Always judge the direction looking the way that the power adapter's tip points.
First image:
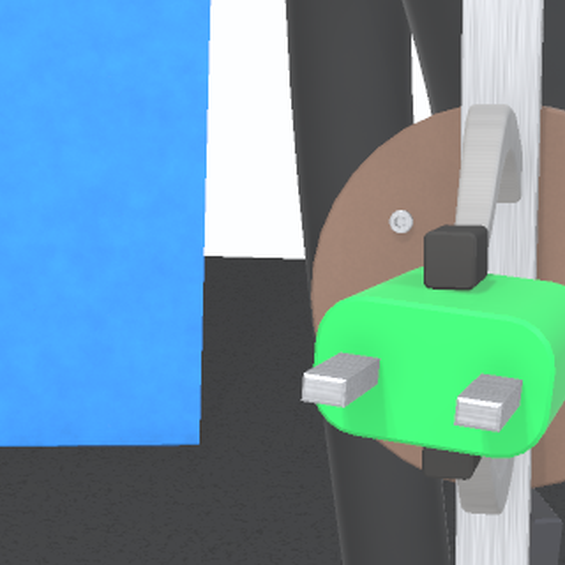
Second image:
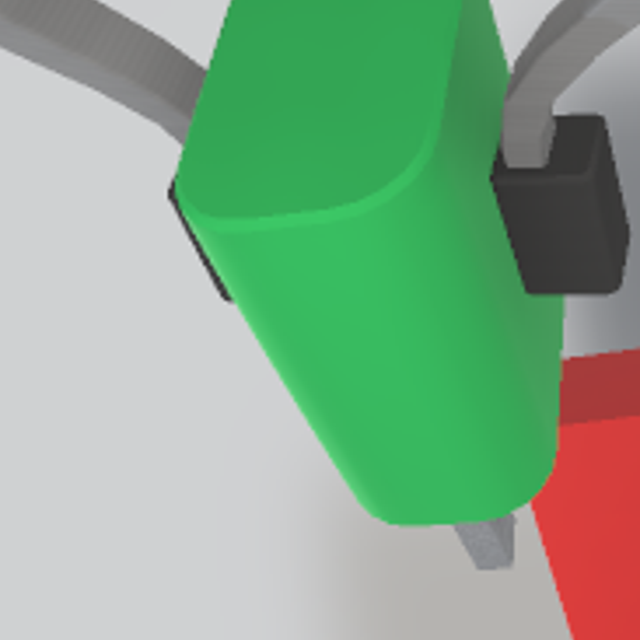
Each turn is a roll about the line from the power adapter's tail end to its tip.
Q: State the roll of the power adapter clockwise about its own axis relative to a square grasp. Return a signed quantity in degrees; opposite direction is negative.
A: -5.6
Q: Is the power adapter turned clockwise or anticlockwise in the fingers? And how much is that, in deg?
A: Anticlockwise, 5.6°
